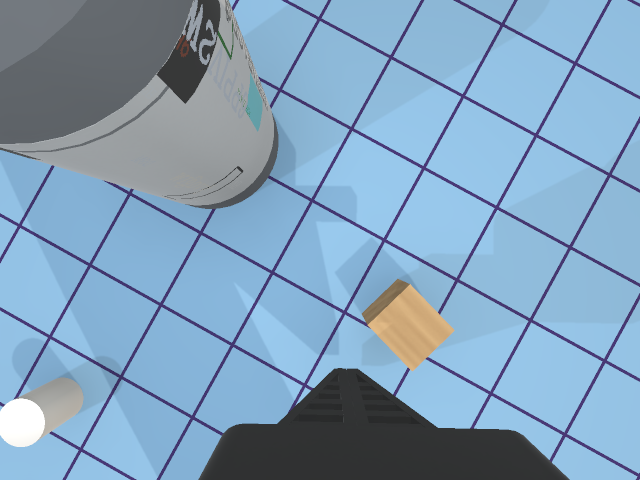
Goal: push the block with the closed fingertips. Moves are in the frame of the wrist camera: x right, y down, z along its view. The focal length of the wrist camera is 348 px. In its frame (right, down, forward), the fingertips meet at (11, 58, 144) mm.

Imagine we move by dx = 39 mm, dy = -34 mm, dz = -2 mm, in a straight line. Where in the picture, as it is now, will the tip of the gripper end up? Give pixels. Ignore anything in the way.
(443, 297)

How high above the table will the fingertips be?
16 mm

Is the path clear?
No.

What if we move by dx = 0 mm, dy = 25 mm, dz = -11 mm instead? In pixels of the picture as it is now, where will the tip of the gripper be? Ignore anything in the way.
(348, 456)
